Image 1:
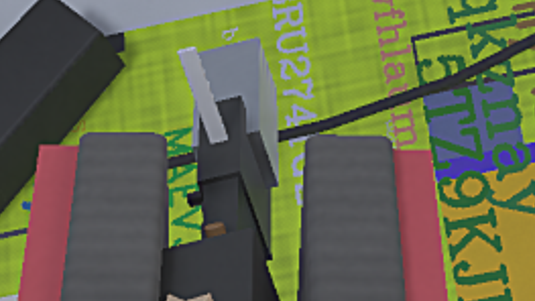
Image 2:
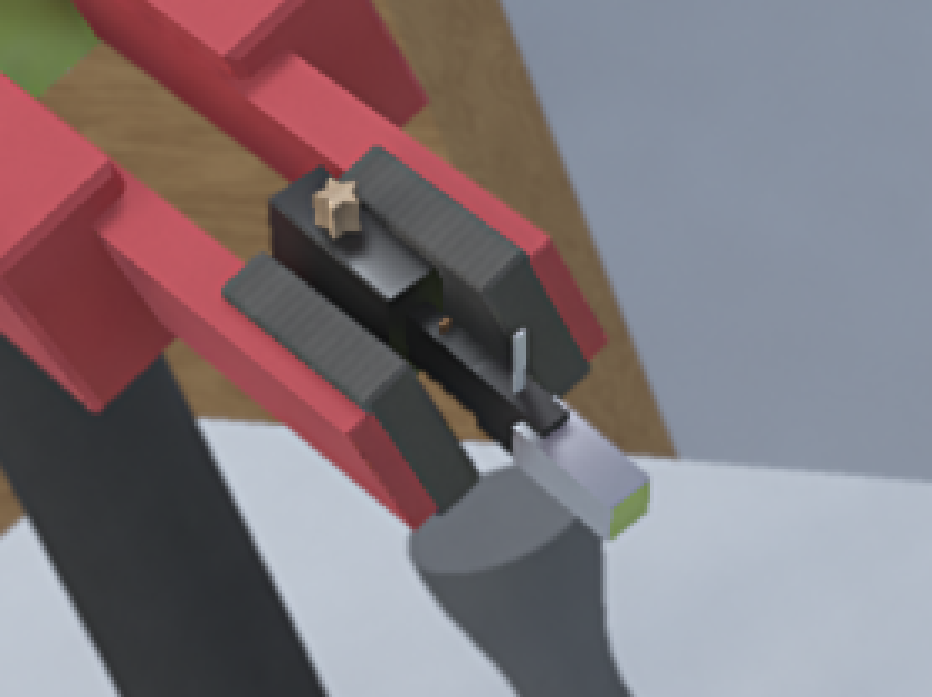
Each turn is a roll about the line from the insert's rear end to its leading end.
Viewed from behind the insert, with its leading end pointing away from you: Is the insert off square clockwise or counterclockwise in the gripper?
Counterclockwise
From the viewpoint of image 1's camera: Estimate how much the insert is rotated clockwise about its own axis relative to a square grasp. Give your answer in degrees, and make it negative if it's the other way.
-17
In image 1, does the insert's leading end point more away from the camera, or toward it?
Away
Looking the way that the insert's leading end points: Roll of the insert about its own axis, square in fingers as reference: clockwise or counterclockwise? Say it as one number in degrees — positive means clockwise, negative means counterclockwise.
-17
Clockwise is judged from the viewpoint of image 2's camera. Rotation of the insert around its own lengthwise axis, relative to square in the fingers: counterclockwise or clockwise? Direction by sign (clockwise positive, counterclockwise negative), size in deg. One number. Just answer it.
17
